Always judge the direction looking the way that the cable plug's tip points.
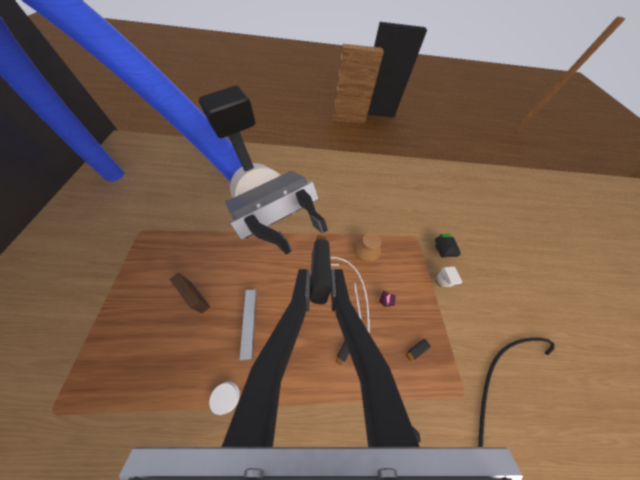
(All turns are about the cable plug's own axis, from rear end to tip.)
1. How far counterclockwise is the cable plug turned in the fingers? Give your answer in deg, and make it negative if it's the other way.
-12
